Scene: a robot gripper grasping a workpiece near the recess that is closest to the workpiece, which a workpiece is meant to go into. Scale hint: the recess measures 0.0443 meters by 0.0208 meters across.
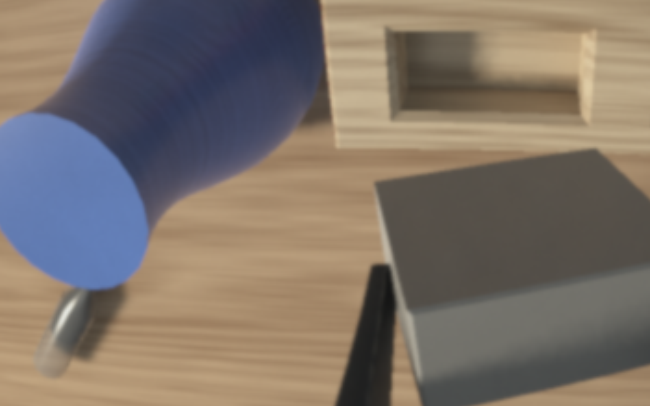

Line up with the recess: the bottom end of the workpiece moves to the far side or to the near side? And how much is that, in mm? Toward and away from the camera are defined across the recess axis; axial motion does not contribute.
Near side, 8.9 mm
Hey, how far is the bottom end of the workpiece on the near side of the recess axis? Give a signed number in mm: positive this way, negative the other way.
-8.9
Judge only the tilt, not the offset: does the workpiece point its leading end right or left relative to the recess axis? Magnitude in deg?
Left, 16 degrees
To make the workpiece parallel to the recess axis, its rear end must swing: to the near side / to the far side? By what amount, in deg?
Far side, 9 degrees
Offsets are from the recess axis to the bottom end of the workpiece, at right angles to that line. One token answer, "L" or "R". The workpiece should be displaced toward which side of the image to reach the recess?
L
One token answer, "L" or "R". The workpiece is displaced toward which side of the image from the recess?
R
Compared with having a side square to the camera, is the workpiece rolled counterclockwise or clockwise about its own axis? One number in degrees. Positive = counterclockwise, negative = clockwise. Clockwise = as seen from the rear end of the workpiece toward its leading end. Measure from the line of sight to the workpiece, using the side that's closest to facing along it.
-23
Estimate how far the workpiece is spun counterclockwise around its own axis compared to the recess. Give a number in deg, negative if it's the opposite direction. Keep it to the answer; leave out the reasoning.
3
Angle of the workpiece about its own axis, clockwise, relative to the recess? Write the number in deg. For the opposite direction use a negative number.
-3
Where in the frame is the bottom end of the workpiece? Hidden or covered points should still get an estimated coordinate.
(490, 207)
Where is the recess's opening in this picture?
(489, 75)
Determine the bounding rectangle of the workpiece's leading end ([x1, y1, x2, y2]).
[376, 149, 592, 265]
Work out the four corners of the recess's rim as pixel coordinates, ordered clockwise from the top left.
(393, 33), (587, 36), (581, 118), (397, 114)
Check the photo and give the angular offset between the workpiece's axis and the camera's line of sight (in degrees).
29 degrees
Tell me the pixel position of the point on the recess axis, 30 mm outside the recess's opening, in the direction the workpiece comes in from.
(480, 132)
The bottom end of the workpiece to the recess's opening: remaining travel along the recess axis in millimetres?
42.5 mm
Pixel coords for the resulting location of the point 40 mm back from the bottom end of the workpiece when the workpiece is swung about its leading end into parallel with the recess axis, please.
(476, 358)
